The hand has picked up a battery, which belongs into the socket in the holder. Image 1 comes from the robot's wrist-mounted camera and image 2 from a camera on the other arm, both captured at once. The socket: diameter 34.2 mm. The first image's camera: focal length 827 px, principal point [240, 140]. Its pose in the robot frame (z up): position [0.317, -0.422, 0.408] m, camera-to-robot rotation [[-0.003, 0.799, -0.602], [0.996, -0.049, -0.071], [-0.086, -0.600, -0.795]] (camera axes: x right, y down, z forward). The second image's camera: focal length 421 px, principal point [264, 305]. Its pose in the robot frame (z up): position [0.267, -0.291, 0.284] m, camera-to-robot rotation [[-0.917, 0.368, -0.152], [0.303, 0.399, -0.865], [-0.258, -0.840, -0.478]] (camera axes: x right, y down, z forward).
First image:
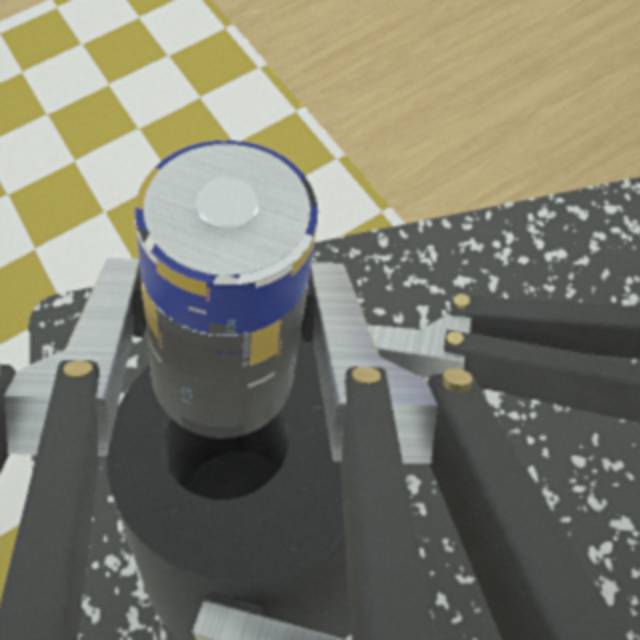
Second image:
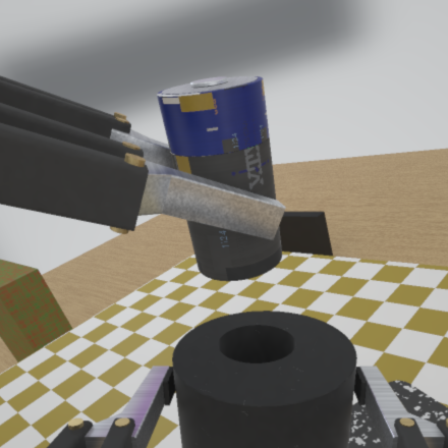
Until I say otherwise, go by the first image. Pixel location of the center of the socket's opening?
[225, 439]
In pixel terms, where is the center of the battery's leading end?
[222, 369]
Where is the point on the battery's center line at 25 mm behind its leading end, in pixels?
[224, 312]
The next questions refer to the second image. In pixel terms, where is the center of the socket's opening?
[256, 342]
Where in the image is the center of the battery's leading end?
[240, 259]
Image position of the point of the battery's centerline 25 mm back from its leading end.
[229, 197]
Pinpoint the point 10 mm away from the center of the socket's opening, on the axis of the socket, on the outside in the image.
[256, 322]
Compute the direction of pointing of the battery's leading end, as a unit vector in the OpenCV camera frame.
[0.12, 0.82, 0.55]
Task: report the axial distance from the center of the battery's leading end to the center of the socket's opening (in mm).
40
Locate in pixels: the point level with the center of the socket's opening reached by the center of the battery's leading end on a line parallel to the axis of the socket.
[242, 349]
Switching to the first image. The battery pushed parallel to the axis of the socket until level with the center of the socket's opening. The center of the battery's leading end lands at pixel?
[238, 464]
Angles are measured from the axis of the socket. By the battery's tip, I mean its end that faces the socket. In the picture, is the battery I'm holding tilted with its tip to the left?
Yes
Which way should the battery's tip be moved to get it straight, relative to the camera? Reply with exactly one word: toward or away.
toward
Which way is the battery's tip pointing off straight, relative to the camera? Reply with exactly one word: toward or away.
away
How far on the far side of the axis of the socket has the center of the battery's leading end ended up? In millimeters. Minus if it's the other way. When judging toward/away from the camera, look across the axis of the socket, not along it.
-8
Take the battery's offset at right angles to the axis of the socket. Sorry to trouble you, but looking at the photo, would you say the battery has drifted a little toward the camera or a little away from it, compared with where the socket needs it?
toward
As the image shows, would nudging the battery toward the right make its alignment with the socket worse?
Yes
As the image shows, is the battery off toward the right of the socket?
Yes
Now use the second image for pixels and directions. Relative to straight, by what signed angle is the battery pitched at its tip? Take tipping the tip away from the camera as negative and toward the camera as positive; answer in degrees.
-9°
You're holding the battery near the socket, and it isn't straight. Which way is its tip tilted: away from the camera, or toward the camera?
away
